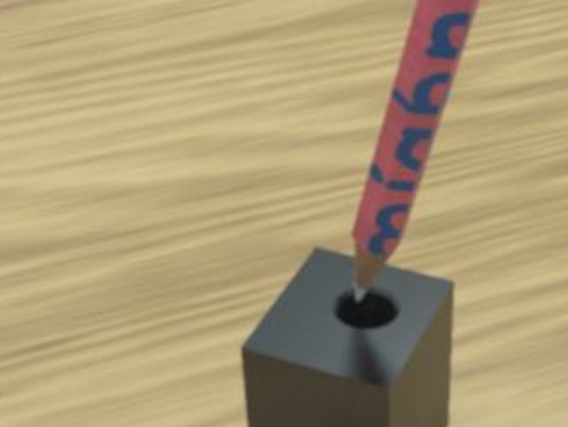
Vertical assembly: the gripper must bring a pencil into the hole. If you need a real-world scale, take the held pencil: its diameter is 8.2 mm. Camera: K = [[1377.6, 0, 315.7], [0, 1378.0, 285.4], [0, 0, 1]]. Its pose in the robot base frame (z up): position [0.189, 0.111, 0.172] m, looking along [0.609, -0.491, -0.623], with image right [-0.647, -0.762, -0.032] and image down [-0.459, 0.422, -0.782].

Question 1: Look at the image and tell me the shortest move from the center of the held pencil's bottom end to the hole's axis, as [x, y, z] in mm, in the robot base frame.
[0.3, -2.1, 0.0]
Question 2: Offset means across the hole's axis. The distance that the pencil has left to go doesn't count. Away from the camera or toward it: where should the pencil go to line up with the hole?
Away from it
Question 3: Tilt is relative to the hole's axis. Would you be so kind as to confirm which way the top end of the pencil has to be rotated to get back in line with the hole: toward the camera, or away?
Away
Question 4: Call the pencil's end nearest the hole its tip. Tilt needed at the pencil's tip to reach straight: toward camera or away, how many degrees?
Toward, 9°
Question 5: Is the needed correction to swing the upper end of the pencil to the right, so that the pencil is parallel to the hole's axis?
No
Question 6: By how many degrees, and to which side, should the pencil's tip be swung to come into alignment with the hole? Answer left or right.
12 degrees, right
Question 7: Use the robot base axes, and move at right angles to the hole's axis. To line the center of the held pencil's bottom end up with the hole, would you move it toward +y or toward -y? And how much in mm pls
2.1 mm -y
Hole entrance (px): [366, 307]
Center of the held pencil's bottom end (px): [357, 298]
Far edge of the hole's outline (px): [366, 289]
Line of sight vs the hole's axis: 51 degrees
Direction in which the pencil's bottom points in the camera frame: [-0.18, 0.66, 0.73]
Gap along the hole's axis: 3.2 mm
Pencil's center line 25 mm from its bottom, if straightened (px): [355, 169]
